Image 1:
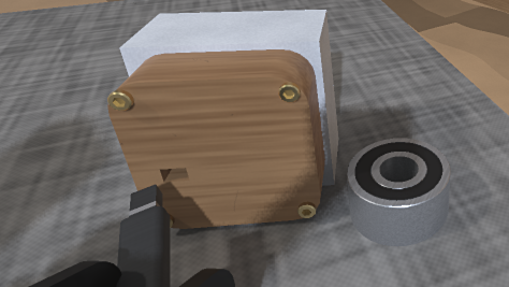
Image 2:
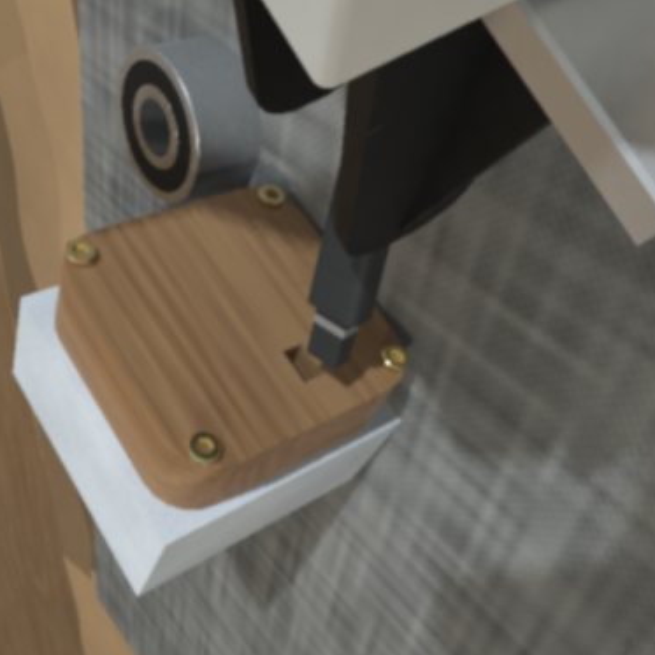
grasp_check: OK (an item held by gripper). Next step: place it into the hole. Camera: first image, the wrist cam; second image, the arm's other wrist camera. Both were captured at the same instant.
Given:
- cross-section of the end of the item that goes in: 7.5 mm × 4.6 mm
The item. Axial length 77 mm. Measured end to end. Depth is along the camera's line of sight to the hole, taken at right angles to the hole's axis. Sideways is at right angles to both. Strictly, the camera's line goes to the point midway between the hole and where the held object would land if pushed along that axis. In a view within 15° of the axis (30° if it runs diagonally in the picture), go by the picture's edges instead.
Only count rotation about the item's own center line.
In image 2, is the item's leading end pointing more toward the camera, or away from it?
Away
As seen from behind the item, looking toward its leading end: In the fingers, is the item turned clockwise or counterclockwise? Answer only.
Counterclockwise
